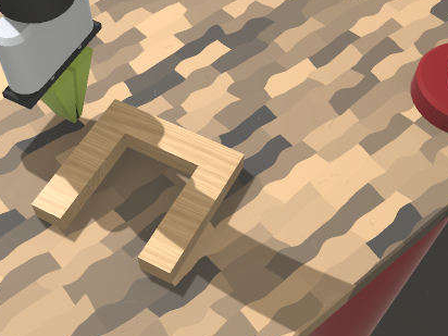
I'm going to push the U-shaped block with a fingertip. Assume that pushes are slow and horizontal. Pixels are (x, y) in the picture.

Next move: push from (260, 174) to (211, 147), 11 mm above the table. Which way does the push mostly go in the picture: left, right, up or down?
left

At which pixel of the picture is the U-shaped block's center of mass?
(147, 175)

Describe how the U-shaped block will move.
It slides, and turns counterclockwise by about 15° (seen from above).
